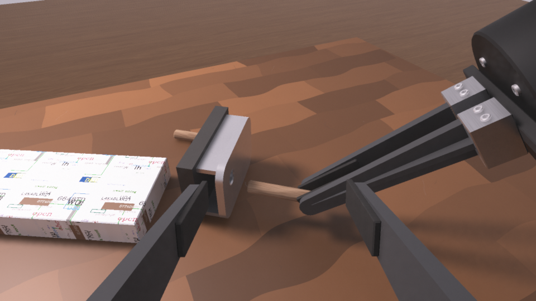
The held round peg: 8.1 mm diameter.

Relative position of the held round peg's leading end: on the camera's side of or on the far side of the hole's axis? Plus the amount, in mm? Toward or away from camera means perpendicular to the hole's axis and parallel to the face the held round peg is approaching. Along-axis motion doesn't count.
Can't tell exactly from this view: probably between 3 mm to the camera's side and 8 mm to the far side. I'd look again from closer, or from another side.
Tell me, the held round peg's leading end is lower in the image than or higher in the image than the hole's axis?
Lower
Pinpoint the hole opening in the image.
[231, 176]
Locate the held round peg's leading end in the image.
[248, 186]
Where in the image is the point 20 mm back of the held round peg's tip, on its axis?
[279, 191]
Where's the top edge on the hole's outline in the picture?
[233, 170]
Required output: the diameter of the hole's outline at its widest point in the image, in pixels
14
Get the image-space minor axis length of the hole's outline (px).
3
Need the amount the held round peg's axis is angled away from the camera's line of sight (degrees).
82.7
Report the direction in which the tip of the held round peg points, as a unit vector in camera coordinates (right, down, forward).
[-0.98, -0.17, 0.09]
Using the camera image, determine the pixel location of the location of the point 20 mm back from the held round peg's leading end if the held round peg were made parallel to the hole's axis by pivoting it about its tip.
[279, 191]
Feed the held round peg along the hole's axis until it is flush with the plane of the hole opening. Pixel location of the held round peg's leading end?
[231, 183]
